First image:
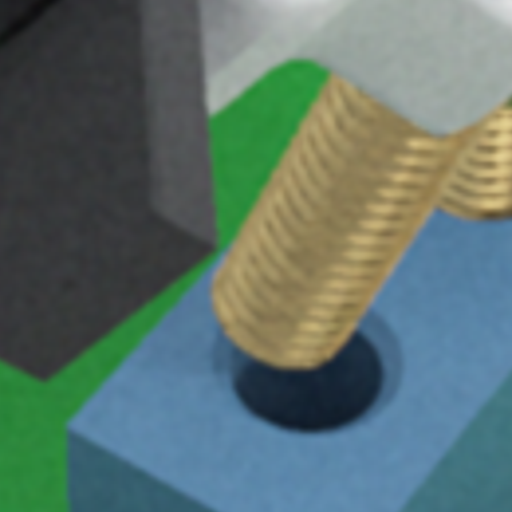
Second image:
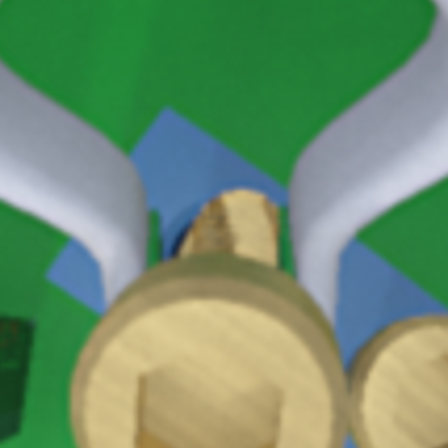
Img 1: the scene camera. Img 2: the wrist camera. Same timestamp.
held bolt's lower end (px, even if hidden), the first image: (277, 312)
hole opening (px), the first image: (307, 360)
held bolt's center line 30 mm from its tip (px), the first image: (385, 139)
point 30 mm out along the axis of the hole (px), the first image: (325, 171)
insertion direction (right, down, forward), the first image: [0.04, 0.60, 0.80]
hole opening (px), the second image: (219, 260)
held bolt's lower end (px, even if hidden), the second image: (240, 237)
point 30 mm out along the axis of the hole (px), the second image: (217, 241)
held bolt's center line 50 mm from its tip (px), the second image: (224, 328)
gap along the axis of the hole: 4.0 mm
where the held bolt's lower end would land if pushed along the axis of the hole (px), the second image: (240, 240)
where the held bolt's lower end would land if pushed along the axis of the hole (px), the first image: (275, 336)

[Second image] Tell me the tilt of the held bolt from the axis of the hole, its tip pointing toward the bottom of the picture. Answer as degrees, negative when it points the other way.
-18

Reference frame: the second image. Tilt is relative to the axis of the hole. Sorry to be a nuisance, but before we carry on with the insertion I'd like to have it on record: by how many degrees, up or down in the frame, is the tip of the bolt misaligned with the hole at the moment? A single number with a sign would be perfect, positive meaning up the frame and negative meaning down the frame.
+18°

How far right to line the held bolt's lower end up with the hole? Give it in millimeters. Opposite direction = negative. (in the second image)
-3.5

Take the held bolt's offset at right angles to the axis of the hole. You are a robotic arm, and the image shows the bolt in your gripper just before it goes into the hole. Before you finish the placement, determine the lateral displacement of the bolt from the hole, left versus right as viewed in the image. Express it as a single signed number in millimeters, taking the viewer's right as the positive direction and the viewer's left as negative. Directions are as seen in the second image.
+3.5 mm

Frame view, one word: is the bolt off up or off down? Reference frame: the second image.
up

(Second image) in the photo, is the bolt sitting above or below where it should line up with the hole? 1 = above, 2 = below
1

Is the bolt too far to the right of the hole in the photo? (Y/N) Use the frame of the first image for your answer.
N

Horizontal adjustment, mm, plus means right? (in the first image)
3.7 mm
